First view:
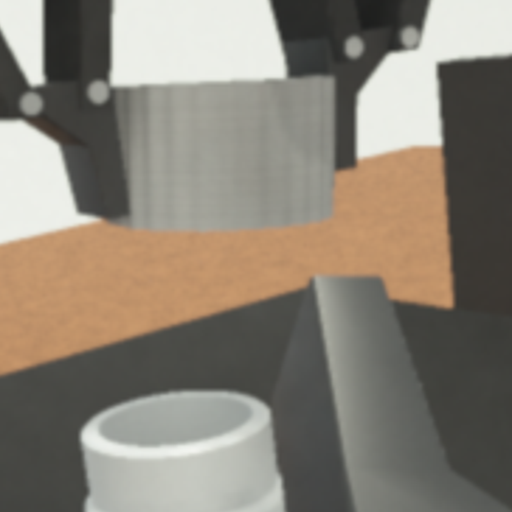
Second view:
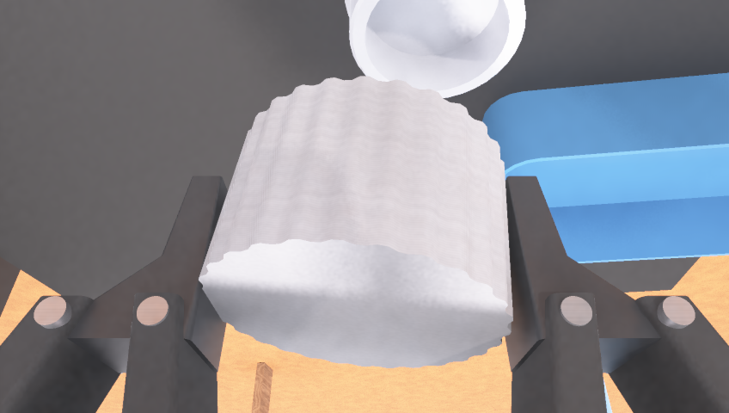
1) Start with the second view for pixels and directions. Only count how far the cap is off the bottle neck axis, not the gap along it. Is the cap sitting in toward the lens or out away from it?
in
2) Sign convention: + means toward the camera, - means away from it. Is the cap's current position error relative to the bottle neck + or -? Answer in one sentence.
The error is +.
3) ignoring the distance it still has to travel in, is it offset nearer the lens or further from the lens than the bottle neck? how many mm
nearer the lens, 3.6 mm
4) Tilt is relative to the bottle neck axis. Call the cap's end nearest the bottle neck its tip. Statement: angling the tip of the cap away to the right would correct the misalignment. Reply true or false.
false
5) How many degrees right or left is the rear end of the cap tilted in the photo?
6° left.
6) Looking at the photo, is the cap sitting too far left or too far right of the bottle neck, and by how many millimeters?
Too far left, 16.5 mm
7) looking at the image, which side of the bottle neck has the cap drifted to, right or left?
left
